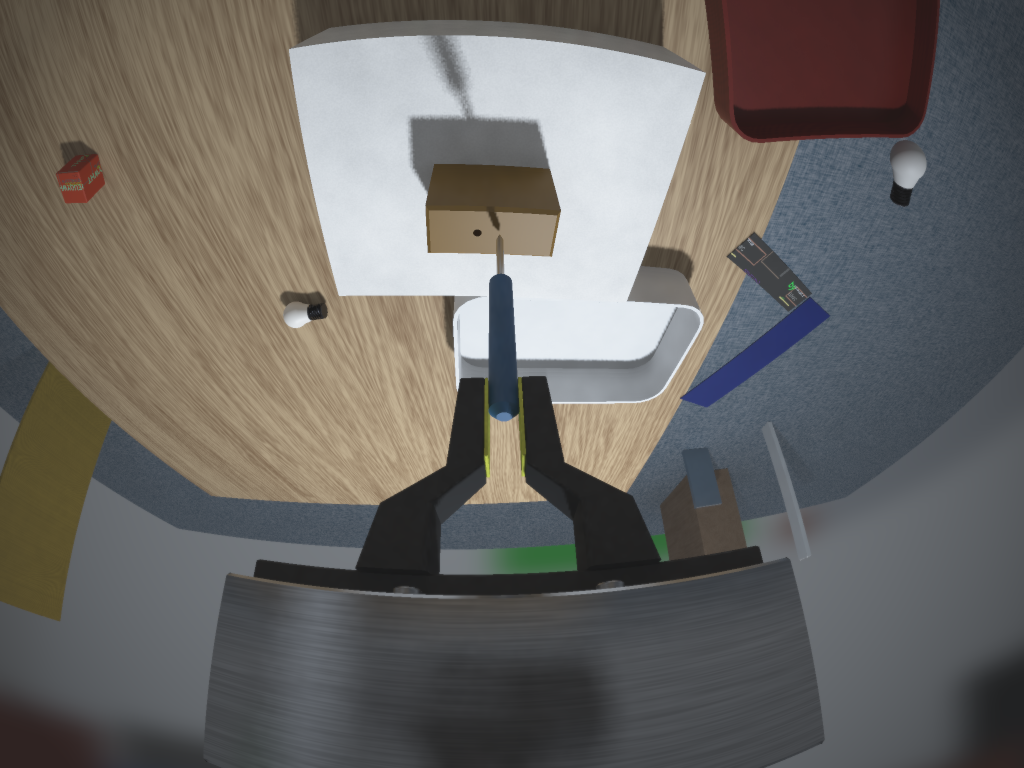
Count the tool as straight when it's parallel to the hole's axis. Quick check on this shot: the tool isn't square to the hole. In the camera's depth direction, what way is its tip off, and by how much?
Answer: Away from the camera, 5°

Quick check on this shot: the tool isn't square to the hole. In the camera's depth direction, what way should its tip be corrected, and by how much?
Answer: Toward the camera, 5°

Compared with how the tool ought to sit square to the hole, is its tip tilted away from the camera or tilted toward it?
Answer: Away from the camera

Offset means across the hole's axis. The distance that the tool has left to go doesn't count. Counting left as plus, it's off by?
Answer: -8.3 mm

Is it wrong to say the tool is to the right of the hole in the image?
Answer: No

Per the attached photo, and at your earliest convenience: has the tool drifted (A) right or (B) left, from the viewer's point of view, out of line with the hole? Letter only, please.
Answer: A
